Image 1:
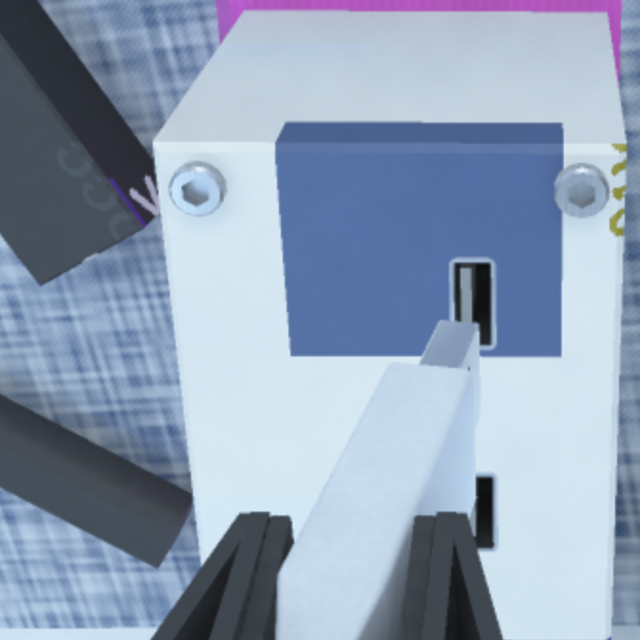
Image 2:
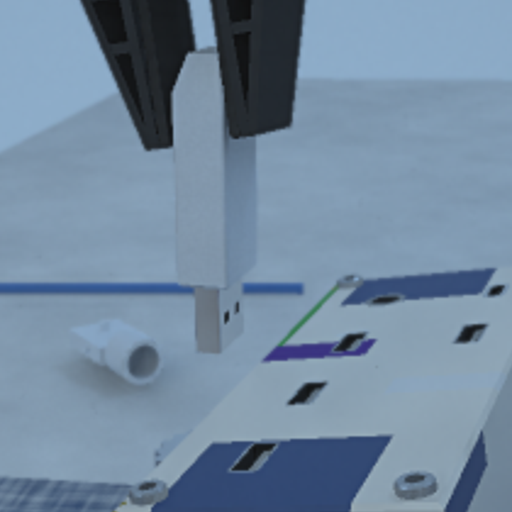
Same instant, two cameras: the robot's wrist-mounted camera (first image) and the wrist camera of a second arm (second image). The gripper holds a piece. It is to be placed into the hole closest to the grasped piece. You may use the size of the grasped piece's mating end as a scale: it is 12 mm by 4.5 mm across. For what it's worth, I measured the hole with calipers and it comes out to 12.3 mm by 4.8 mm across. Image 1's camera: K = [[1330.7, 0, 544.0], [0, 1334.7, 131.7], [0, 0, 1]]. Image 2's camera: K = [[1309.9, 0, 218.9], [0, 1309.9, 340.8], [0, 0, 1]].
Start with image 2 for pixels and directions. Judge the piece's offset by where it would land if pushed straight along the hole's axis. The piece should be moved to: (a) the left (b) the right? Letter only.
b

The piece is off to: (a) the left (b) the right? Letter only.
a

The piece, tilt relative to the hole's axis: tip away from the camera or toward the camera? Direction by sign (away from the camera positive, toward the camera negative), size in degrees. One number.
4.0

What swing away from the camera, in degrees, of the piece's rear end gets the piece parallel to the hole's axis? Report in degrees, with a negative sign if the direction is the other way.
4.0

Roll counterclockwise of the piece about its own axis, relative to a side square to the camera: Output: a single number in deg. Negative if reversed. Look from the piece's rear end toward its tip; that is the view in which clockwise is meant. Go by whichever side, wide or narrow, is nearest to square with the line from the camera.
-20.7

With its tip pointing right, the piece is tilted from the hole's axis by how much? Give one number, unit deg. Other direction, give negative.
-9.2

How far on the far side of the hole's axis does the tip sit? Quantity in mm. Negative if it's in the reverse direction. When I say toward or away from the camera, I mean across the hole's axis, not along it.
-5

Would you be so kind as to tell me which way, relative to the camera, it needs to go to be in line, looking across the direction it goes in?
Away from the camera
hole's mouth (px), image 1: (473, 304)
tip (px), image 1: (460, 367)
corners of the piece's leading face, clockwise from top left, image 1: (439, 318), (479, 322), (481, 415), (442, 411)
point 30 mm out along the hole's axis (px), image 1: (459, 443)
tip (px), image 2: (220, 342)
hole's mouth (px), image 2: (254, 456)
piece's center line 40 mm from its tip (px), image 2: (215, 109)
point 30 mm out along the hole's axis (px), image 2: (223, 298)
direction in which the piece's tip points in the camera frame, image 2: [0.02, 0.94, 0.33]
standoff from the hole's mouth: 24 mm
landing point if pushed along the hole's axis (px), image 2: (244, 469)
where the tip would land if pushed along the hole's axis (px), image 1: (471, 266)

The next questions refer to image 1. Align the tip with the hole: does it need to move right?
yes

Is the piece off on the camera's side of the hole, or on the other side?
the camera's side

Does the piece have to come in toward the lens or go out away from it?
out
